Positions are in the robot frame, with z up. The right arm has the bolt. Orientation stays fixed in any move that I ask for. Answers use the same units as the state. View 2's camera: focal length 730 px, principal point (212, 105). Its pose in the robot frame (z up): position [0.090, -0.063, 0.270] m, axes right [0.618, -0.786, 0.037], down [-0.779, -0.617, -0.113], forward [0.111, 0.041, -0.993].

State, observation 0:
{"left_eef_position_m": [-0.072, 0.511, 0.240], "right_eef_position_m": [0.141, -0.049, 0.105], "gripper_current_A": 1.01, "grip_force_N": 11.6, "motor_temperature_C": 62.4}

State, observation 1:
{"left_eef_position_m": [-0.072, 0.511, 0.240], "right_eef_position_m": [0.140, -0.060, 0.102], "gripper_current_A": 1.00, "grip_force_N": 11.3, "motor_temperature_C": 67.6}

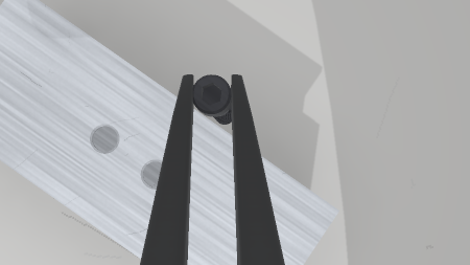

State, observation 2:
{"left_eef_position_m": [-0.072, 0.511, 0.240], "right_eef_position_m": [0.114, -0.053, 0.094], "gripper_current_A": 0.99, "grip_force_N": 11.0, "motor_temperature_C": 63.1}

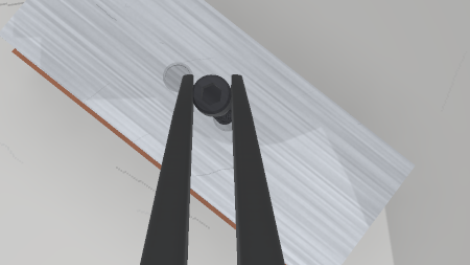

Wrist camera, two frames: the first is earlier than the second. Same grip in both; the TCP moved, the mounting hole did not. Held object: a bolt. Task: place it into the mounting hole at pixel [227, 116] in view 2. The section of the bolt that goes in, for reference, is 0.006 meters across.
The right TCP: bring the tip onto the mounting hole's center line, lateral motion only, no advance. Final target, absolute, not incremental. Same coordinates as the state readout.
[0.114, -0.054, 0.094]

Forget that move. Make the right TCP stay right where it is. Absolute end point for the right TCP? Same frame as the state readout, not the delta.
[0.114, -0.053, 0.094]
